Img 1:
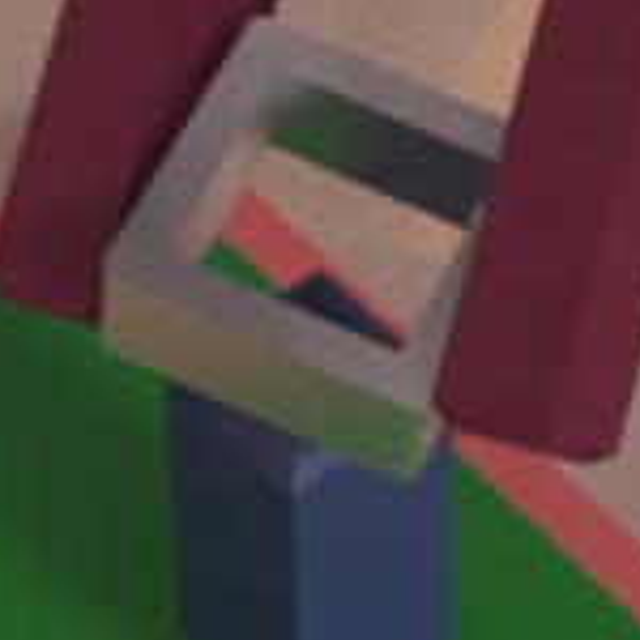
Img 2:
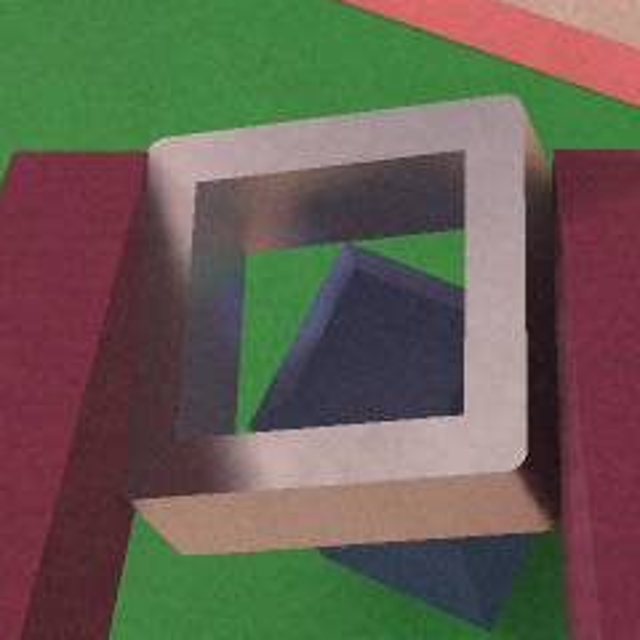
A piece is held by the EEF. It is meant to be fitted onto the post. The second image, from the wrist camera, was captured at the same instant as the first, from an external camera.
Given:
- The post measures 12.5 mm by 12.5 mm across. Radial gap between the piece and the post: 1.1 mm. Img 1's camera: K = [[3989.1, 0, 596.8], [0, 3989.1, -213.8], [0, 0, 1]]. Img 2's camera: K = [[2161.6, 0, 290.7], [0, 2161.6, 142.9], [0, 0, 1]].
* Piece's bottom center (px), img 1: (326, 282)
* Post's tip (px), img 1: (307, 357)
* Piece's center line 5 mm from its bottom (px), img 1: (333, 237)
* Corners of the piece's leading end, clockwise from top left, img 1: (246, 89), (551, 222), (410, 489), (91, 345)
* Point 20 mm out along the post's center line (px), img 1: (300, 136)
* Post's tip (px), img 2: (389, 359)
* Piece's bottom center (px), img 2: (368, 360)
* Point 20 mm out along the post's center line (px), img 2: (336, 212)
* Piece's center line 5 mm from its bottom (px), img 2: (341, 320)
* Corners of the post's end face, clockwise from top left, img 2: (355, 268), (490, 322), (425, 456), (288, 397)
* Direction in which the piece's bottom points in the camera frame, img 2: [0.31, 0.50, 0.81]
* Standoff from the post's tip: 5.1 mm
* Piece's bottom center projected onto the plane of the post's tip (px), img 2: (381, 393)
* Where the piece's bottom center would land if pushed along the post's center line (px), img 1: (327, 337)
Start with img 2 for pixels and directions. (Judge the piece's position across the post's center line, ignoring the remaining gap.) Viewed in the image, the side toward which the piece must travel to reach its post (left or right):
Right
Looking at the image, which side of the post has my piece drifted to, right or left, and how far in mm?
Left, 1.1 mm
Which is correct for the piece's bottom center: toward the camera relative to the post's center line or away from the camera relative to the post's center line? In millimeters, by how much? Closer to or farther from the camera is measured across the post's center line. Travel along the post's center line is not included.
Toward, 1.7 mm
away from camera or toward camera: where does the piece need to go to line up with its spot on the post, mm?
away from camera, 1.7 mm
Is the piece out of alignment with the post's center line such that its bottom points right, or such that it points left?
Right
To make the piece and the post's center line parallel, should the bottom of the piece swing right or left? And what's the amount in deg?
Left, 6.4°
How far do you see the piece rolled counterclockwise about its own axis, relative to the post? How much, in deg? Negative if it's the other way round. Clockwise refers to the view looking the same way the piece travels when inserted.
25.3
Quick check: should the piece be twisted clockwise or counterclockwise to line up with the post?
clockwise
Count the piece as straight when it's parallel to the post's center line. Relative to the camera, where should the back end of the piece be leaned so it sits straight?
Toward the camera
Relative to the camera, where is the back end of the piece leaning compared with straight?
Away from the camera
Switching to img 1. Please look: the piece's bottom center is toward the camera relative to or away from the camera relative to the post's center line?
Away
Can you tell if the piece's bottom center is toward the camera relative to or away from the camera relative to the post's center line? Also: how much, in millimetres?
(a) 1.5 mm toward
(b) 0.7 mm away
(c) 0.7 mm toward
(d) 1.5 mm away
d
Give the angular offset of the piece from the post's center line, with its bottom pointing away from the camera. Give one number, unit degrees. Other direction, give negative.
7.7
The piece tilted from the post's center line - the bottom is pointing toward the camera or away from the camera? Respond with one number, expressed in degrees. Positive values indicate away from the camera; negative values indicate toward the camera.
7.7
